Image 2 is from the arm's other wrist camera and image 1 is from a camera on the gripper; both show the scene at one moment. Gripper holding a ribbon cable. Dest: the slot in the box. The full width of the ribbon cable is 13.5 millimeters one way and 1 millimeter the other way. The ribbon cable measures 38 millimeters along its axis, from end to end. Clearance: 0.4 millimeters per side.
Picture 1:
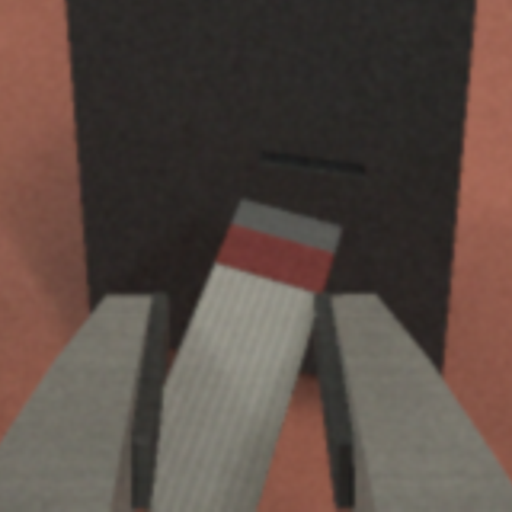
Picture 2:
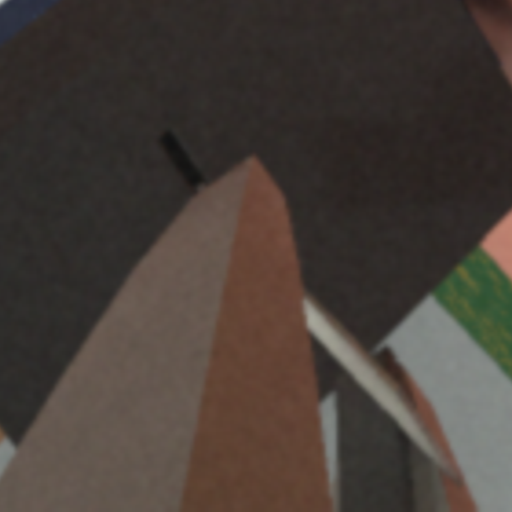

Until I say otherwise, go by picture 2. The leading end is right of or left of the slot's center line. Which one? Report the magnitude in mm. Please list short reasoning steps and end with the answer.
Leading end at (227, 225), slot at (196, 179)
Gap along the axis ≈ 9.8 mm
Pushed straight in, it lands at (201, 191)
Its miss has a component of 5.3 px right
Scale that way ≈ 7.93 px/mm
Offset = 5.3 / 7.93 = 0.7 mm
Answer: right, 0.7 mm
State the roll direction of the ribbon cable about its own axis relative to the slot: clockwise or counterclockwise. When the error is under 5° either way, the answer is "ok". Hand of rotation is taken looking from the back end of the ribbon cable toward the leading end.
ok
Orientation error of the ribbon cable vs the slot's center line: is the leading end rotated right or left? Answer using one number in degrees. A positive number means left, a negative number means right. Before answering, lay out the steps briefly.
Leading end at (227, 225)
30 mm back along its center line: (377, 382)
If it were straight, that would be at (334, 369)
The difference has a component of 45.7 px right
At about 10.19 px/mm, that's 45.7 / 10.19 = 4.5 mm
Its back end leans asin(4.5 / 30) = 9° that way, so its leading end points left
Answer: 9
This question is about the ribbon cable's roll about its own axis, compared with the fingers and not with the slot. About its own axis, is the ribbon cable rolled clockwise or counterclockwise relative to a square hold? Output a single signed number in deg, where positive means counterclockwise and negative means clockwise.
1
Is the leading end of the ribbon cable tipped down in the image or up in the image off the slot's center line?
up
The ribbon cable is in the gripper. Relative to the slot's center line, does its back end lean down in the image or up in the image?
down
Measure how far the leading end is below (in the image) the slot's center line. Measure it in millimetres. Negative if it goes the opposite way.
1.5
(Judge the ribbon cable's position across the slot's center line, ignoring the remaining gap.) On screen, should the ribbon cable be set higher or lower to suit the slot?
higher
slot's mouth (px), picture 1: (312, 164)
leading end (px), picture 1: (290, 215)
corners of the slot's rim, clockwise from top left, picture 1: (261, 152), (364, 166), (363, 177), (261, 162)
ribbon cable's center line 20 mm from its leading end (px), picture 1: (240, 355)
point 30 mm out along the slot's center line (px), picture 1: (280, 358)
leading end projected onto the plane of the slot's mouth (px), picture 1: (300, 161)
